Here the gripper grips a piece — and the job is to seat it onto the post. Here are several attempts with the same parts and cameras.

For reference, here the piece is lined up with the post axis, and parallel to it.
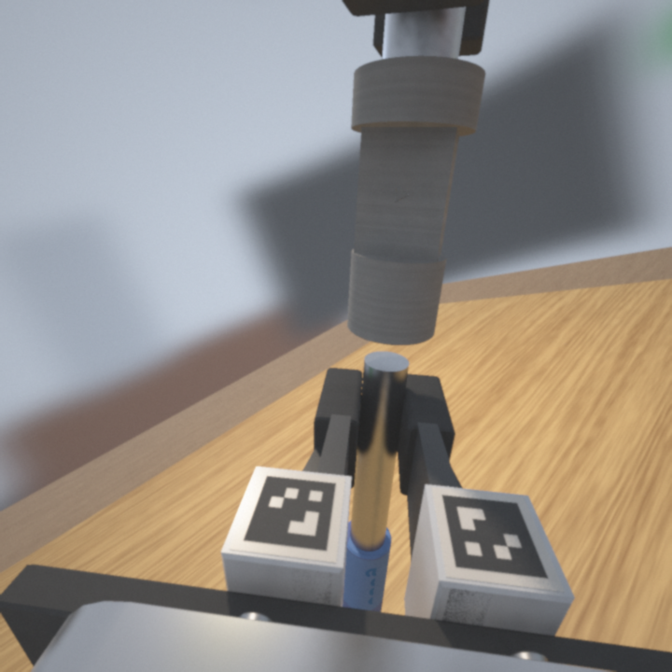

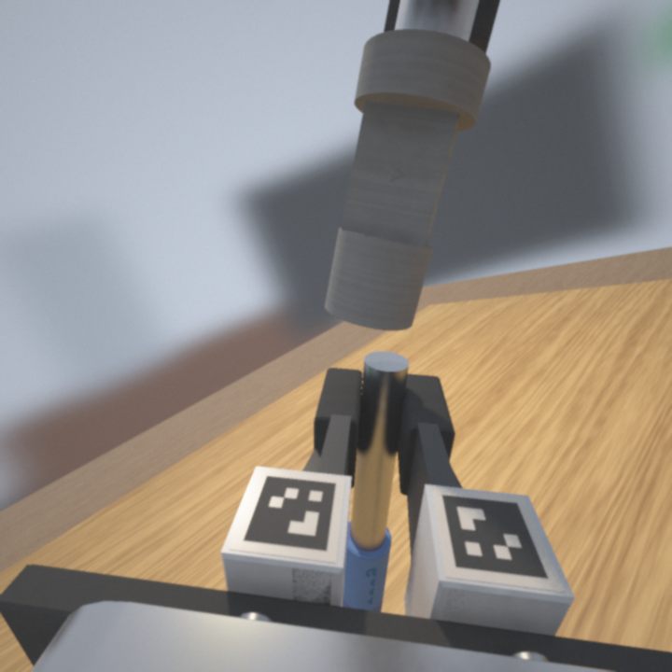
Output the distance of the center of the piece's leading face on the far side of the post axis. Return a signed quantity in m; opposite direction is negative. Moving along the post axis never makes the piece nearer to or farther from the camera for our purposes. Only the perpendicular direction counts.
-0.0021
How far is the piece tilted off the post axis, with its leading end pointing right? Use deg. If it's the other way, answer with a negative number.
-8
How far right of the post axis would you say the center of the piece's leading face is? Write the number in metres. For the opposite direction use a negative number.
-0.0057
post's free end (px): (386, 360)
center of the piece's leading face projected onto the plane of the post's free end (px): (364, 362)
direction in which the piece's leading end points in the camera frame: [-0.18, 0.93, 0.32]

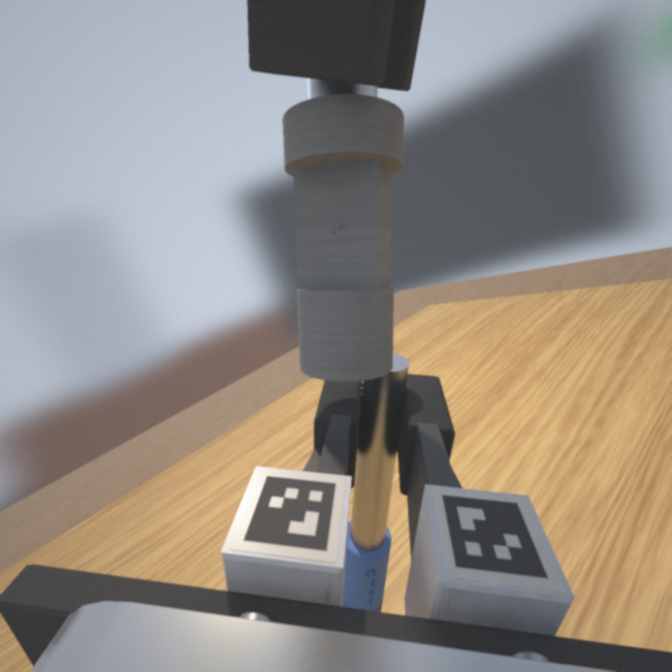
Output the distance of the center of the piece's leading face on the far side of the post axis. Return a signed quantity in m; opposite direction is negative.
-0.0105
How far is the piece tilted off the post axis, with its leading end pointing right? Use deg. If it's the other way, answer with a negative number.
5
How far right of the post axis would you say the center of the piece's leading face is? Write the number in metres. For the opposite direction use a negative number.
-0.0098
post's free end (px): (386, 360)
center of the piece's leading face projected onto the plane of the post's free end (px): (345, 376)
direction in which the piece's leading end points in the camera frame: [0.02, 0.98, 0.19]

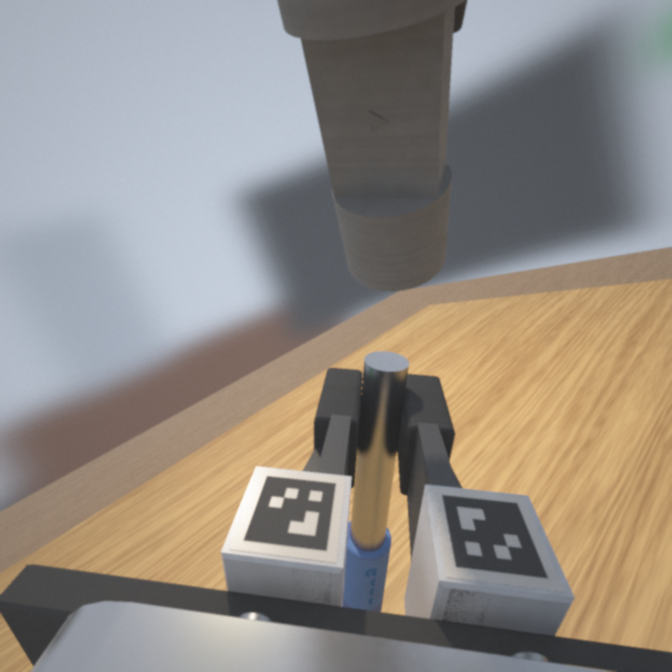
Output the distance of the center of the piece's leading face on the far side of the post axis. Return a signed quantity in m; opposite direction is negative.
-0.0033
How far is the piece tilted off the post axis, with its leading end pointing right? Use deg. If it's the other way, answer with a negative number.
8
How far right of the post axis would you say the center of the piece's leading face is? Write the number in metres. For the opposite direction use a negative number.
-0.0006
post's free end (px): (386, 360)
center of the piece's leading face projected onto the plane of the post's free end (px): (383, 366)
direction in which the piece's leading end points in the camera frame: [0.18, 0.58, 0.80]

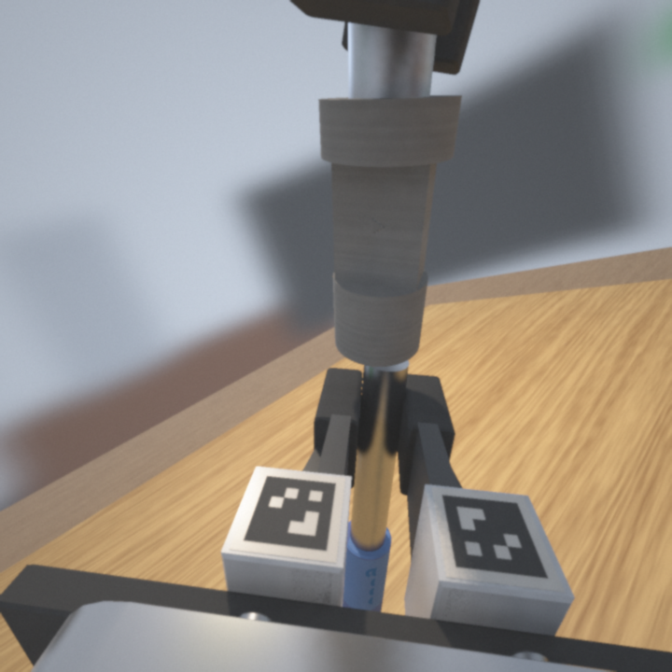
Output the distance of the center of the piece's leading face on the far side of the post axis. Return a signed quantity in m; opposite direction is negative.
0.0007
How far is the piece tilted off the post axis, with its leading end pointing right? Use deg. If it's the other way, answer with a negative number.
2
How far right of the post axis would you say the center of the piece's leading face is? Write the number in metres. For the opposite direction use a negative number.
-0.0030
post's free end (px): (386, 360)
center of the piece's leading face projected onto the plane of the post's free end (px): (375, 358)
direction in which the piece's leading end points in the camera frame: [0.02, 0.83, 0.56]

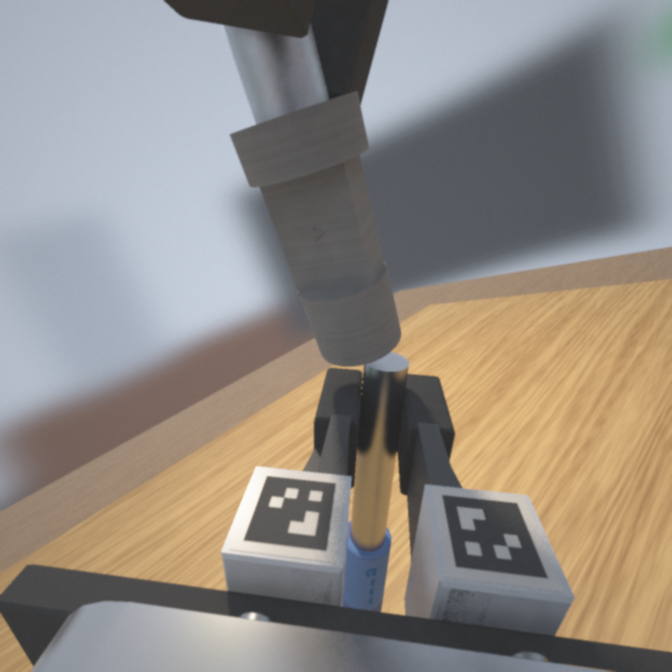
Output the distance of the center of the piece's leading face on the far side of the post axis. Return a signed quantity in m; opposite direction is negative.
0.0011
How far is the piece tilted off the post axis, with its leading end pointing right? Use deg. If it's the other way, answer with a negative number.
17
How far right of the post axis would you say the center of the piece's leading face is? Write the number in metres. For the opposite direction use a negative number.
-0.0073
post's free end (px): (386, 360)
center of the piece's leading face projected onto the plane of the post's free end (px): (359, 356)
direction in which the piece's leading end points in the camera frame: [0.27, 0.81, 0.52]

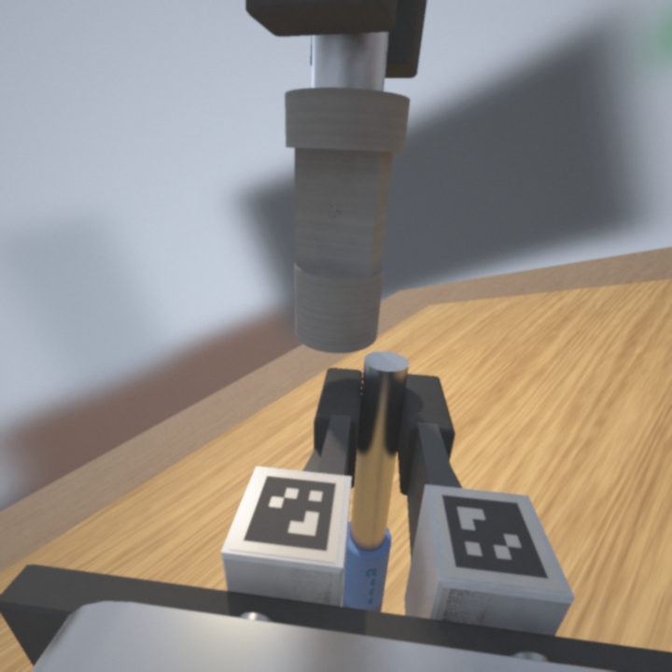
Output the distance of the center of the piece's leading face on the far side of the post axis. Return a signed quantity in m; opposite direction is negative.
0.0029
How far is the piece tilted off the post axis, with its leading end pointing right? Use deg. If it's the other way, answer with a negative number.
0
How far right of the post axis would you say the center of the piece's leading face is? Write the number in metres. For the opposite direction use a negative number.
-0.0139
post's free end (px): (386, 360)
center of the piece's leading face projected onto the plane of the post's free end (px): (335, 351)
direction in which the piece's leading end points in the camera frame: [-0.04, 0.89, 0.45]

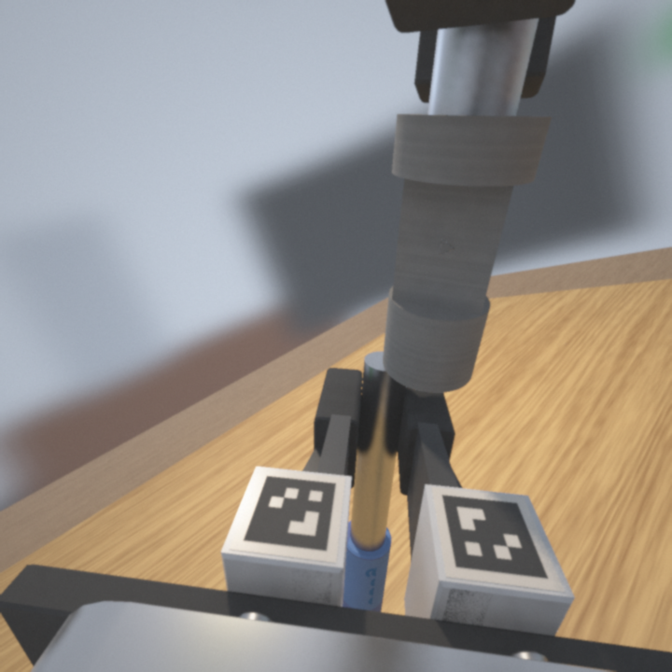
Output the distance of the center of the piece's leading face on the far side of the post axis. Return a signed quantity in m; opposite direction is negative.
-0.0027
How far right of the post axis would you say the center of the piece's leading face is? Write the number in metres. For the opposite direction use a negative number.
0.0100
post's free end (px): (386, 360)
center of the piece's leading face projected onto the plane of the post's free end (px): (425, 371)
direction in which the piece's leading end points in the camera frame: [-0.01, 0.85, 0.53]
